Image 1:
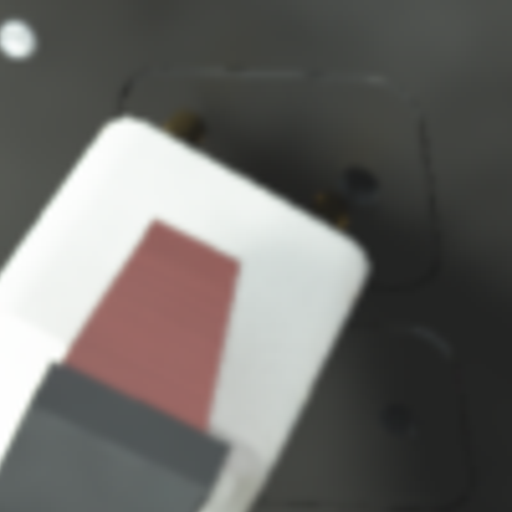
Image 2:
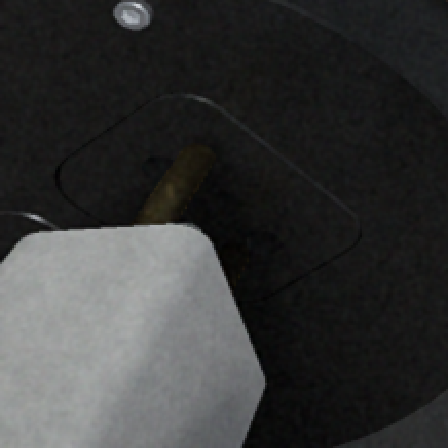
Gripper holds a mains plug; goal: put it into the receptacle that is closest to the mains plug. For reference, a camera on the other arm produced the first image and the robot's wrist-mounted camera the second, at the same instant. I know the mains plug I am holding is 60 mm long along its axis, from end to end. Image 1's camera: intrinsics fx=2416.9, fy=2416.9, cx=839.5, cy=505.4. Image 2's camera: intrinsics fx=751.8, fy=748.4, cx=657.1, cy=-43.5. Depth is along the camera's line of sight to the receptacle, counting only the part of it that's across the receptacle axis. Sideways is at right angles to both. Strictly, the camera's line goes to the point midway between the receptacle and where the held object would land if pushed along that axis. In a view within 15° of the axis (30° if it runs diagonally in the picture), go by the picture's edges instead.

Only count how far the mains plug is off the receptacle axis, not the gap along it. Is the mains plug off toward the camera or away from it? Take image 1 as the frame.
toward

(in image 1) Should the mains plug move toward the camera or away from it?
away

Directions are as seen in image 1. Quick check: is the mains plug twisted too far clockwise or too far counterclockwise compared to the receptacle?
clockwise

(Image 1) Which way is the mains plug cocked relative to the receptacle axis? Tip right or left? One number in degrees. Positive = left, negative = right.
0

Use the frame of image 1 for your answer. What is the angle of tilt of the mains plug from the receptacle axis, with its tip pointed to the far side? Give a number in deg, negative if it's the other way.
0

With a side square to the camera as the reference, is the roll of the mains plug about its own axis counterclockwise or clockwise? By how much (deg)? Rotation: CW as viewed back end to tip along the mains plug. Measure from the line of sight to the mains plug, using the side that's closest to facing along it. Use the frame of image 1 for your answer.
1° counterclockwise
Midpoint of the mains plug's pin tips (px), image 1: (261, 165)
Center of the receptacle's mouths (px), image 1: (282, 182)
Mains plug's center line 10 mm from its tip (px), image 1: (236, 207)
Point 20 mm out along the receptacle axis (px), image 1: (232, 270)
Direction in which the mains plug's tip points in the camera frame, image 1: [0.11, -0.61, 0.79]
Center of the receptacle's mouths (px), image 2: (214, 207)
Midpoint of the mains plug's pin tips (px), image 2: (219, 203)
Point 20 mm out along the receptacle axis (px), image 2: (144, 328)
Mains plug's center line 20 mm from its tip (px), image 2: (147, 328)
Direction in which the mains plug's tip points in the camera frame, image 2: [-0.08, -0.46, 0.88]
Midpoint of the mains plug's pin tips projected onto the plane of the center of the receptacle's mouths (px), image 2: (226, 191)
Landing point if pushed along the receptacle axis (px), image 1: (267, 155)

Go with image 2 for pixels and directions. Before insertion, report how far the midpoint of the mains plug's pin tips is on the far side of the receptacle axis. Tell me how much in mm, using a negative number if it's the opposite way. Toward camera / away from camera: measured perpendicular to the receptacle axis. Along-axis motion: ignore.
-3.9

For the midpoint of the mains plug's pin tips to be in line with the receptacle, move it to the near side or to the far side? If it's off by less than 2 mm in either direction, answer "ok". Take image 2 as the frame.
Far side

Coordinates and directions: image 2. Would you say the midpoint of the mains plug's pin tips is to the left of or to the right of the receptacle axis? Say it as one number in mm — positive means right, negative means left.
0.2

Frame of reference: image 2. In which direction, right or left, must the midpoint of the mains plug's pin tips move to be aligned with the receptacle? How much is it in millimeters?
0.2 mm left
